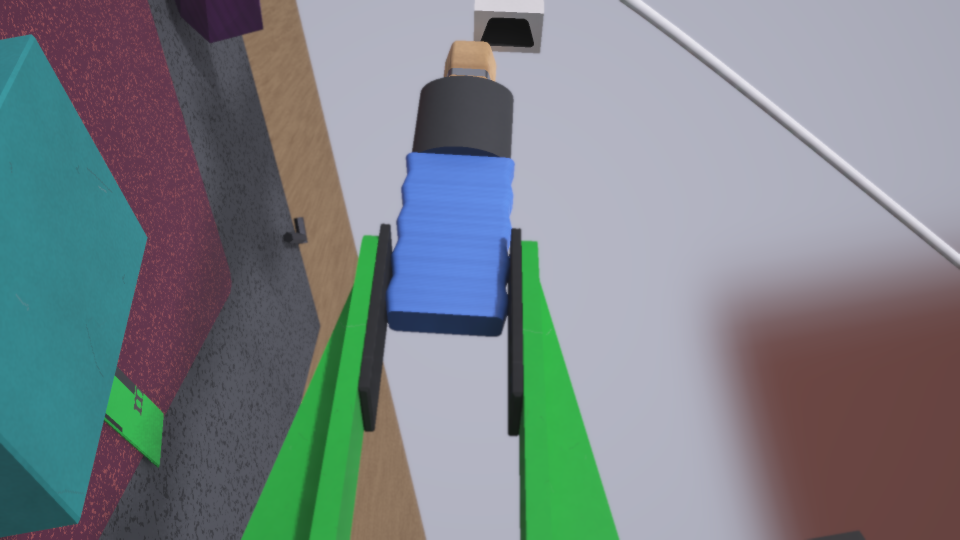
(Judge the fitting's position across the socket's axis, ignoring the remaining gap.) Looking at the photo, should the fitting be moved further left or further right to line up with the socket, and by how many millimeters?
Further right, 8 mm

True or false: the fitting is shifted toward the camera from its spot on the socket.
False

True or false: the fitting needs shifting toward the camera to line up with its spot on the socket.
True

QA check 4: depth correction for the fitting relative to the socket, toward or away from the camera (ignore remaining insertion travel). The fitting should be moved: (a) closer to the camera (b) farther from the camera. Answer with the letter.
a

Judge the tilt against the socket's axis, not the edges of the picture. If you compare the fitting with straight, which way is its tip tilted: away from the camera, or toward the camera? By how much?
Toward the camera, 2.9 degrees

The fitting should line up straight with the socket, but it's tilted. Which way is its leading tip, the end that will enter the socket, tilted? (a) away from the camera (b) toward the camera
b

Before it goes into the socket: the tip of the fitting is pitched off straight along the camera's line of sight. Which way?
Toward the lens
